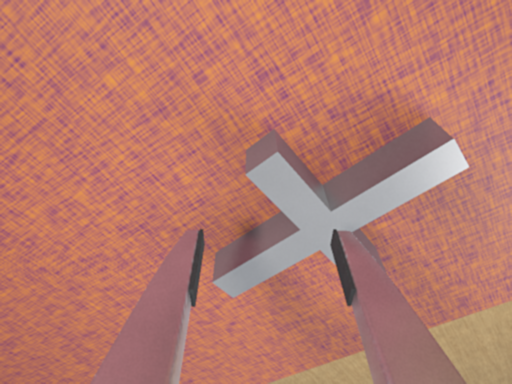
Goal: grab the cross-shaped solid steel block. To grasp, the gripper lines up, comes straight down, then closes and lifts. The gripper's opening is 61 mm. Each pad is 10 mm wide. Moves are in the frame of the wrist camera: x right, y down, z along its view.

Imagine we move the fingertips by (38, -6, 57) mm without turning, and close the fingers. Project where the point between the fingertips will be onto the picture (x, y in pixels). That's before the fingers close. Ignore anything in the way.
(324, 215)

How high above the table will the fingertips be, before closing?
3 mm

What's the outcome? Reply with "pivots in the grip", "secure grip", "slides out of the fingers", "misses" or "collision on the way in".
collision on the way in
